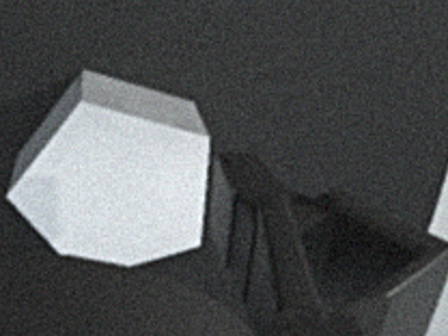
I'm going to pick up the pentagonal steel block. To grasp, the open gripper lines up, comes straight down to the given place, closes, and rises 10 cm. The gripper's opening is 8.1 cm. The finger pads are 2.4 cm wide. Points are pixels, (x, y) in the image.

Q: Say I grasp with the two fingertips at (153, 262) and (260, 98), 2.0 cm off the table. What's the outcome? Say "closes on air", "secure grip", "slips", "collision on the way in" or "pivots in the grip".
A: slips
